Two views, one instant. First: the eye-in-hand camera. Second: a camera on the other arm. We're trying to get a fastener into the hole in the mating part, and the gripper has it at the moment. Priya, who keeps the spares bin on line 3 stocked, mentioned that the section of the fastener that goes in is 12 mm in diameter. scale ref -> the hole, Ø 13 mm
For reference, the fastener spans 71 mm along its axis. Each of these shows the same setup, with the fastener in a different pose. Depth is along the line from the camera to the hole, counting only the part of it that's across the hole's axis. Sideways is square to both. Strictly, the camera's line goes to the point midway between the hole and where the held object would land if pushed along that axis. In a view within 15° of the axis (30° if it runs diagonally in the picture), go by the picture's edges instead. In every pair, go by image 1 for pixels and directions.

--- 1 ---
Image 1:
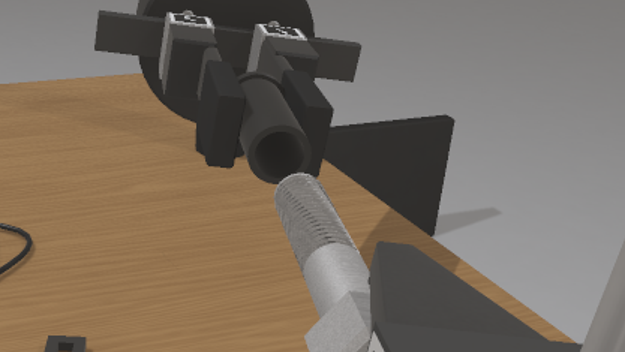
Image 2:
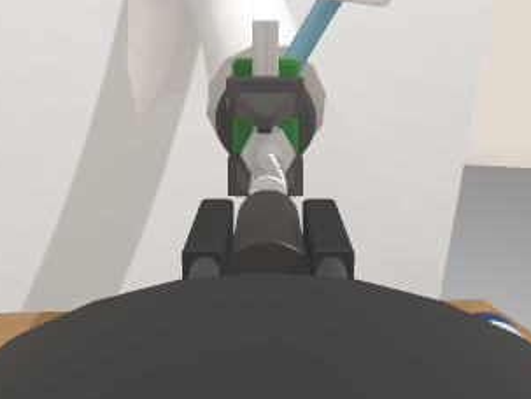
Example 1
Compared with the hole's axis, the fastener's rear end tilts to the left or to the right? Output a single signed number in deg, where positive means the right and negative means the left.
0
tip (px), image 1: x=298, y=195
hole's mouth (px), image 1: x=279, y=155
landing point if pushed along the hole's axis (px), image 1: x=279, y=155
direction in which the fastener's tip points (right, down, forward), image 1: [0.00, -0.38, 0.93]

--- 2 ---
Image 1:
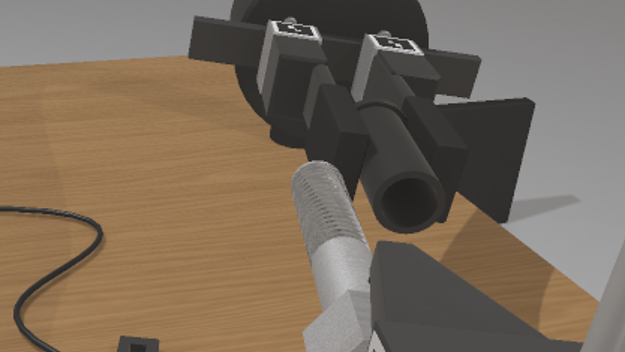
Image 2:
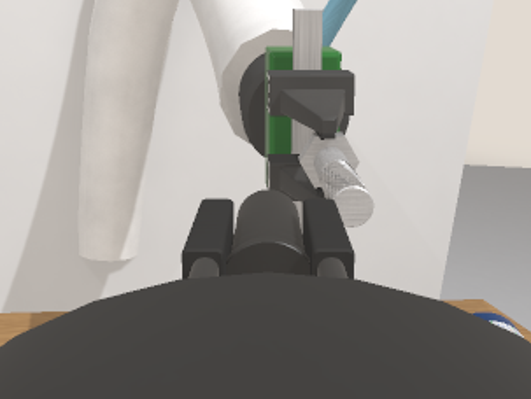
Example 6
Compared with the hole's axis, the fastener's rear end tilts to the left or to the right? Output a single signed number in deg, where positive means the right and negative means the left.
0
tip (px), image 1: x=315, y=182
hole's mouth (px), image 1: x=409, y=203
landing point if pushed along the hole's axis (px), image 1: x=314, y=178
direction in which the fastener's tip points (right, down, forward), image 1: [0.07, -0.42, 0.90]

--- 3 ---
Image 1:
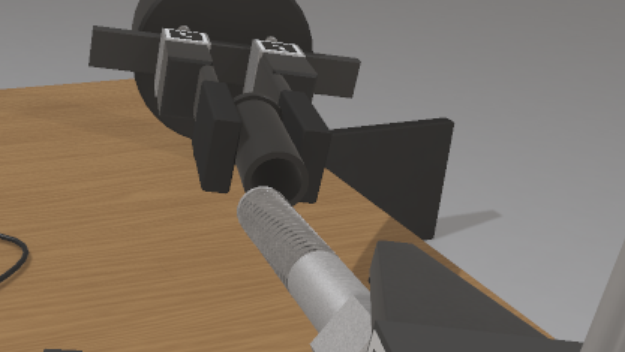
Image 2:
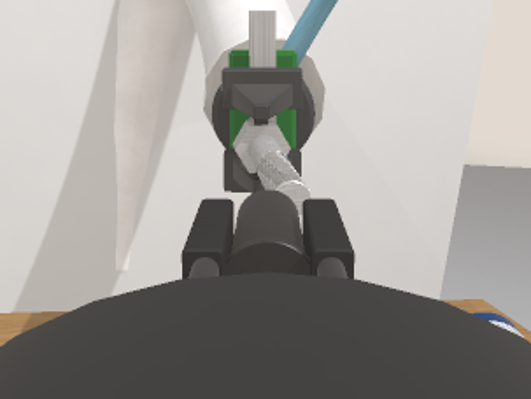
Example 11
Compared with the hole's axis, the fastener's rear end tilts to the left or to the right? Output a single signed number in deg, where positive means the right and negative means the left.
+9
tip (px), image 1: x=260, y=209
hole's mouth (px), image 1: x=276, y=182
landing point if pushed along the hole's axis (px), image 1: x=249, y=177
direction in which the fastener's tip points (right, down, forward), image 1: [-0.16, -0.33, 0.93]
